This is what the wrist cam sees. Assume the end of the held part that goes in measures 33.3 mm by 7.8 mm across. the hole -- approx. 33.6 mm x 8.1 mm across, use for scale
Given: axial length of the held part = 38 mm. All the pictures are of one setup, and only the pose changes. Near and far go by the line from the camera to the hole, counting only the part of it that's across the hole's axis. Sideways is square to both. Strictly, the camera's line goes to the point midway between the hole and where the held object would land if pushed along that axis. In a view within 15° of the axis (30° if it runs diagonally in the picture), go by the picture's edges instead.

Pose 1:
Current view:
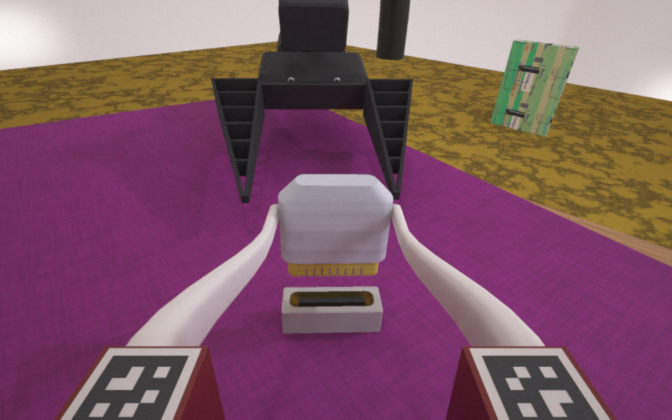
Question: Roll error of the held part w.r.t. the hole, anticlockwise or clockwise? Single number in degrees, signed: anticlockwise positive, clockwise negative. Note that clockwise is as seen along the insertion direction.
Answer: 0
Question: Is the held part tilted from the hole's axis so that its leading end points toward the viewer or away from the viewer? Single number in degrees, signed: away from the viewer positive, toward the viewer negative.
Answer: 0
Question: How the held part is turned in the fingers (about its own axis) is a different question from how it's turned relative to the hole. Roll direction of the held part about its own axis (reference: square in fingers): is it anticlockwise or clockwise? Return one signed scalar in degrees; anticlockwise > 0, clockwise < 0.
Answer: 3
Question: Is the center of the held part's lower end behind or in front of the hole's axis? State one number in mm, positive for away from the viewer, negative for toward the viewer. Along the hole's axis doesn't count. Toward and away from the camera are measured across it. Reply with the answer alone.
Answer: 0.0
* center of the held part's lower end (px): (333, 269)
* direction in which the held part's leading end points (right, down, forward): [-0.03, 0.85, 0.53]

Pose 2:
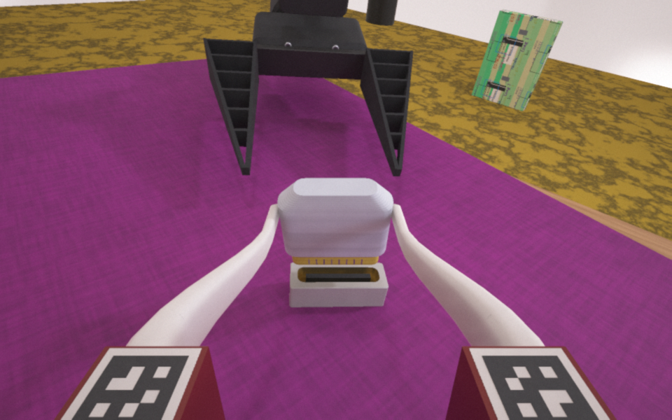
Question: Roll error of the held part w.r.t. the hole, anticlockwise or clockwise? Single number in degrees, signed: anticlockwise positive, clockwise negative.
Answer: -5
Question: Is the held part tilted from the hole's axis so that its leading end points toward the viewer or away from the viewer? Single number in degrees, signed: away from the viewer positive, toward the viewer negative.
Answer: 10
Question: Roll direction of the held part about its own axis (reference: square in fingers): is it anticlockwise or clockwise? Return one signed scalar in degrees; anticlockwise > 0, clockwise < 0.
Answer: 0
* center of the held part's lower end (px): (335, 256)
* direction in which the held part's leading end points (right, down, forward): [0.00, 0.68, 0.73]

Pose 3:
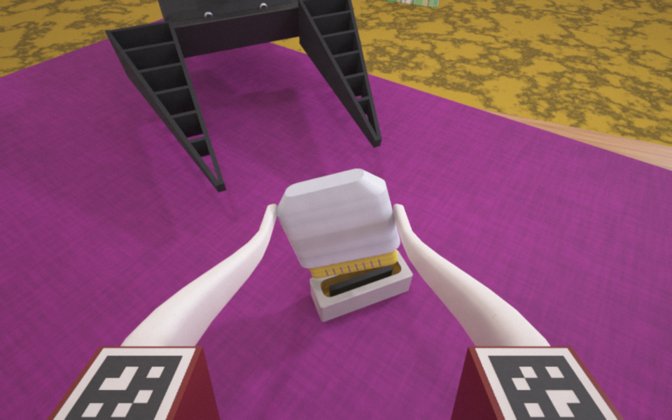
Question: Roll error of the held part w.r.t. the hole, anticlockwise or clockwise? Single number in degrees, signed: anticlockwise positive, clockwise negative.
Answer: -22
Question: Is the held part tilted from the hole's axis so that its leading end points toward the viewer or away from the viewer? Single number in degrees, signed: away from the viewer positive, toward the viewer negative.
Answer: -10
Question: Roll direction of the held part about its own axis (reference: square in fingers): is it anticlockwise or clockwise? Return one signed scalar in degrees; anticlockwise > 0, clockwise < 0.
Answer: -2
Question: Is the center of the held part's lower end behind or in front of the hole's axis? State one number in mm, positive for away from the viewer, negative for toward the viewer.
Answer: -0.7
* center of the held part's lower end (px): (354, 264)
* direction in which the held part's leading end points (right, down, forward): [0.29, 0.78, 0.55]

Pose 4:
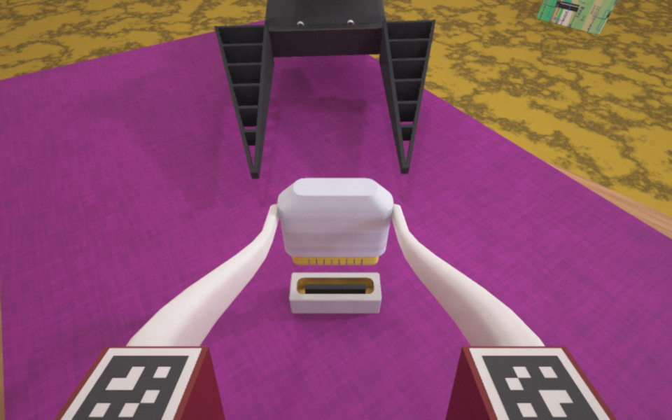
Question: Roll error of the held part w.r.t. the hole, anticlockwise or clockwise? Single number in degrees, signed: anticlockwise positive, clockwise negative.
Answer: 0
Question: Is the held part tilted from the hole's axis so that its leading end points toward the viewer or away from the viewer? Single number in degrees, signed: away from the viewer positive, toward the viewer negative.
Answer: 0
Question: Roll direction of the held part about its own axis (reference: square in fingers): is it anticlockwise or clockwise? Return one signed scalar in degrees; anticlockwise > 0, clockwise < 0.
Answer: 0
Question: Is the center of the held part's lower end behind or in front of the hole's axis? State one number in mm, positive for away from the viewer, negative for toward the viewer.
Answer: 0.0
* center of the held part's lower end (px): (335, 256)
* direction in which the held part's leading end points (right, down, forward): [0.00, 0.68, 0.73]

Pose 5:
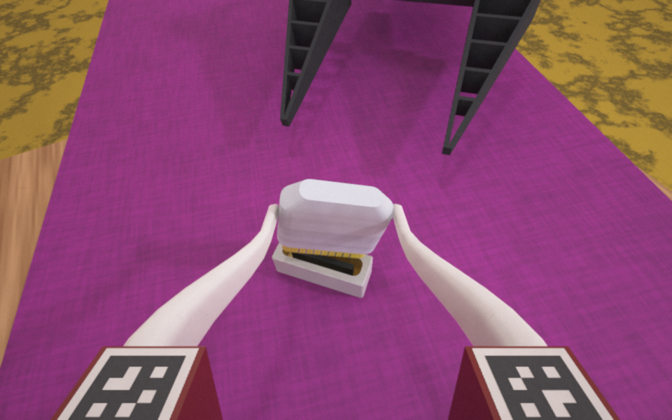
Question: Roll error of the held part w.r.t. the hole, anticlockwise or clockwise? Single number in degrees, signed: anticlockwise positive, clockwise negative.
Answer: 19
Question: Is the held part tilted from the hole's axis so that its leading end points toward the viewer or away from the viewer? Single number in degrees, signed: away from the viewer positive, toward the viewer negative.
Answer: 6
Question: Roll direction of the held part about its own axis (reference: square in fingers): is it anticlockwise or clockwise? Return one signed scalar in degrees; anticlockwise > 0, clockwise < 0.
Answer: -1
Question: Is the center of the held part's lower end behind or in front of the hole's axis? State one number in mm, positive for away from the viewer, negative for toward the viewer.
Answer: 2.0
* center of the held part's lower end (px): (324, 246)
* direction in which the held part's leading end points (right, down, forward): [-0.17, 0.53, 0.83]

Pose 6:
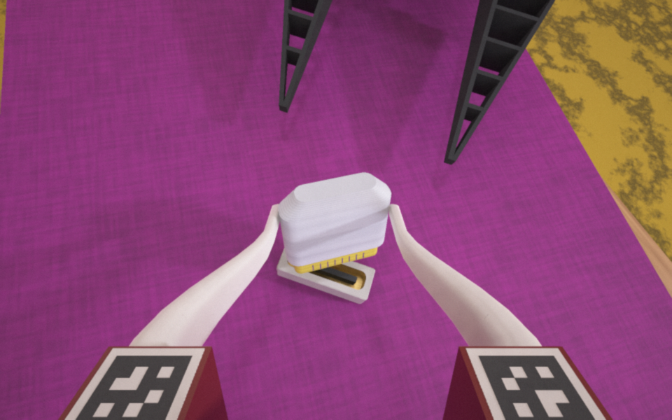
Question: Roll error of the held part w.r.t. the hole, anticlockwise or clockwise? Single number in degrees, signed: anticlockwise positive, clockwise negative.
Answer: 33
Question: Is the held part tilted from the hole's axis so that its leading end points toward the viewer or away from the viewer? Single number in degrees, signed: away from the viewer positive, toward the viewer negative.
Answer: -15
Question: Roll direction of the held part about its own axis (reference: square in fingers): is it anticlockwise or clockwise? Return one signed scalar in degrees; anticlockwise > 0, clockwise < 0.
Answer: 17
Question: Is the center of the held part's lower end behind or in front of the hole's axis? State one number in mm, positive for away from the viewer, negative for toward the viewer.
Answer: 3.1
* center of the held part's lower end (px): (335, 256)
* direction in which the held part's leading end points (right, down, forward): [0.00, 0.68, 0.73]

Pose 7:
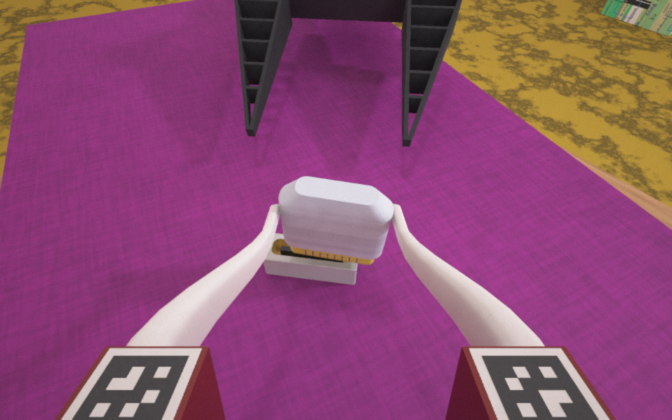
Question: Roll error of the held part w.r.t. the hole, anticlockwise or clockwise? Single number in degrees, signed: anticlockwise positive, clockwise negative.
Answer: -1
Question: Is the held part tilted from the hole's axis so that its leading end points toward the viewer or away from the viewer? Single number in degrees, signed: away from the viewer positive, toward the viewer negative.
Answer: 4
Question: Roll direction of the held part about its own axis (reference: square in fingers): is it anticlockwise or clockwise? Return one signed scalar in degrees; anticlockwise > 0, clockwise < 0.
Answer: -9
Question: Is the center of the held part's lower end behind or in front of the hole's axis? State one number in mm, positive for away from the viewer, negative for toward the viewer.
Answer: -4.8
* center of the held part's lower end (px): (332, 250)
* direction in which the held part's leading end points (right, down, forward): [-0.04, 0.59, 0.80]

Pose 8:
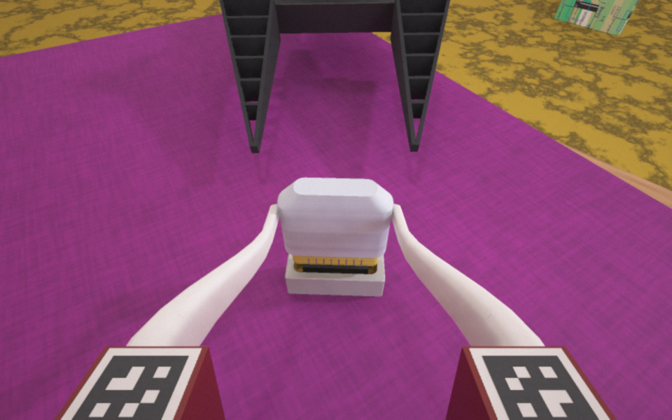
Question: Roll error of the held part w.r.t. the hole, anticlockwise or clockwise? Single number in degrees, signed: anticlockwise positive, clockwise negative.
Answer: 0
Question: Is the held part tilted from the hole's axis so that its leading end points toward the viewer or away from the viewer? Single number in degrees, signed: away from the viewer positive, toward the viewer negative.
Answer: 0
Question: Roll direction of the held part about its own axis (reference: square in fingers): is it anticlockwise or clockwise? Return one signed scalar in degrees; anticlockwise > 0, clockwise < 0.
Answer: -2
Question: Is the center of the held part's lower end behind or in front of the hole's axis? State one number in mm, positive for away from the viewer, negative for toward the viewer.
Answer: 0.0
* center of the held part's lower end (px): (335, 256)
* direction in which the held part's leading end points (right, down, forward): [0.00, 0.68, 0.73]
